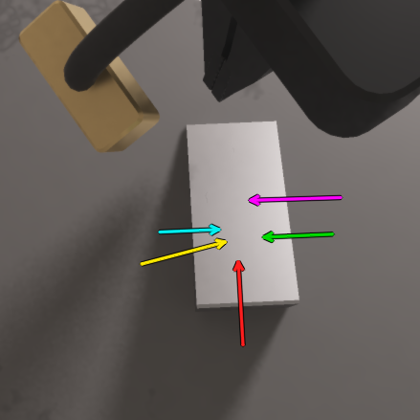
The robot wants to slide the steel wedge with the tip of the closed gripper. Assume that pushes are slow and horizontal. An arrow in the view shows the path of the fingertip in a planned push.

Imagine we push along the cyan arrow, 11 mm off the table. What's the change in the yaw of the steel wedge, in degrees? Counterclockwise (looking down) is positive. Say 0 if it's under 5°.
-9

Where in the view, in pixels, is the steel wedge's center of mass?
(239, 239)

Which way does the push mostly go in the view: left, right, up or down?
right

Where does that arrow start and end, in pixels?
From (159, 232) to (218, 229)
